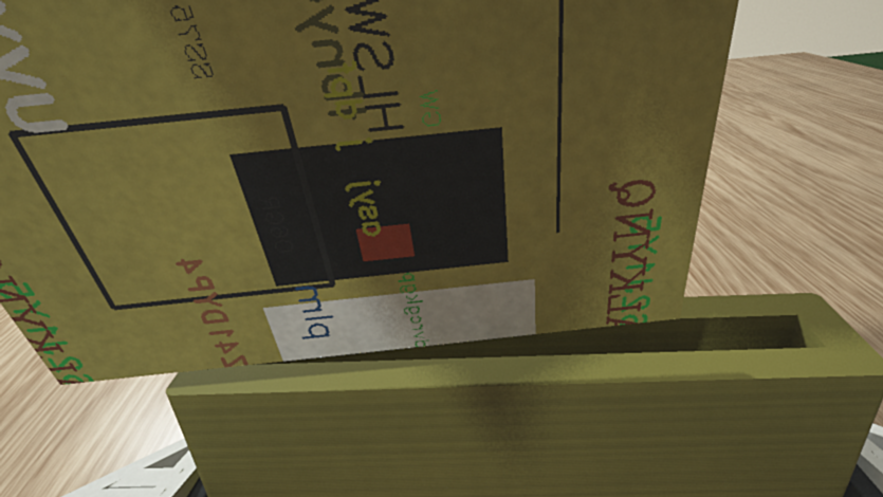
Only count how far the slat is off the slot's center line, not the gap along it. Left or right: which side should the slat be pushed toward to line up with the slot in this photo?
right

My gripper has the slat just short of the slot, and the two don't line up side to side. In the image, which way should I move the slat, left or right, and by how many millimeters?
Right, 15.6 mm

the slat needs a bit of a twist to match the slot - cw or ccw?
cw

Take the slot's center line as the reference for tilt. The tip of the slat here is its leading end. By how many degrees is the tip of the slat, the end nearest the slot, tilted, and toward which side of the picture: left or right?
2° to the right

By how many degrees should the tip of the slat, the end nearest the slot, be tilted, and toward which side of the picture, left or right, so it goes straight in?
2° to the left

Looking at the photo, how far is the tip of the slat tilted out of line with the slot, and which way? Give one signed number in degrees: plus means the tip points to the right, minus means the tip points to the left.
2°

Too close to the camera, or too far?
Too close.

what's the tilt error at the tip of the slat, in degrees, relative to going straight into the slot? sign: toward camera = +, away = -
-7°
